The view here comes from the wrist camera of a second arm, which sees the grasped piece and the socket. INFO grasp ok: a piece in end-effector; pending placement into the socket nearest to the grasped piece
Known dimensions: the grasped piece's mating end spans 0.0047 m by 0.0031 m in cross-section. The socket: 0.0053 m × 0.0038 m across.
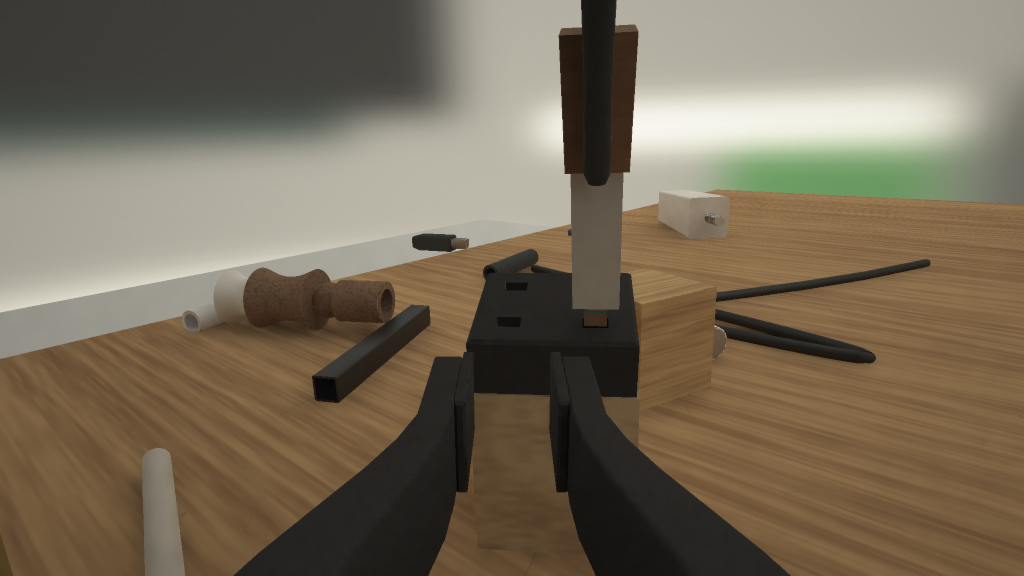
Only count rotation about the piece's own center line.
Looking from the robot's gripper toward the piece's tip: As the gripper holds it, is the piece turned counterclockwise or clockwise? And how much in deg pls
0°

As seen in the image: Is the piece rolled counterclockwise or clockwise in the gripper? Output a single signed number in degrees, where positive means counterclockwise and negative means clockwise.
0

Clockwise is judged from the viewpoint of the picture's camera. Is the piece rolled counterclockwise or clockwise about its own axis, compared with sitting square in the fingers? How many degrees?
0°
